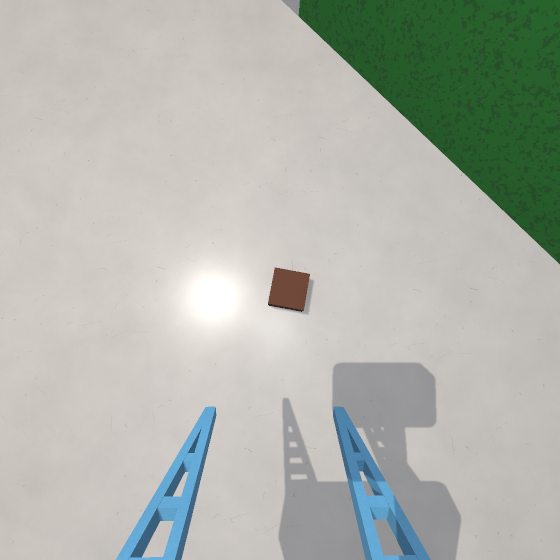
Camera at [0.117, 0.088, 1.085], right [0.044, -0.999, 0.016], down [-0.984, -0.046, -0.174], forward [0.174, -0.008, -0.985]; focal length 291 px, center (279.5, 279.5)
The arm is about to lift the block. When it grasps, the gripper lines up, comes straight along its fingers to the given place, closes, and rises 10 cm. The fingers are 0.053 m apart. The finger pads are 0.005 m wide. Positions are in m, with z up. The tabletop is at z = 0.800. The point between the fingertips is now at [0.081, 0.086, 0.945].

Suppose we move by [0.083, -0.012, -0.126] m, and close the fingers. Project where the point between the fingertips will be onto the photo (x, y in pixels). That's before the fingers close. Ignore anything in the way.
[291, 279]

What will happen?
It's held firmly, and lifts cleanly.

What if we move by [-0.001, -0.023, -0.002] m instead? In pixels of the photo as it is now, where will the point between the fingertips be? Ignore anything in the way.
[324, 413]

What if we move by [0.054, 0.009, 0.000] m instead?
[262, 291]

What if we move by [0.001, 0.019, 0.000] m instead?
[233, 407]

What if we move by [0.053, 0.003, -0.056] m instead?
[274, 305]

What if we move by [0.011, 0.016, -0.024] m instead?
[246, 376]

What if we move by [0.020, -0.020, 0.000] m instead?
[320, 367]

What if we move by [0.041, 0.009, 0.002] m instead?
[259, 318]
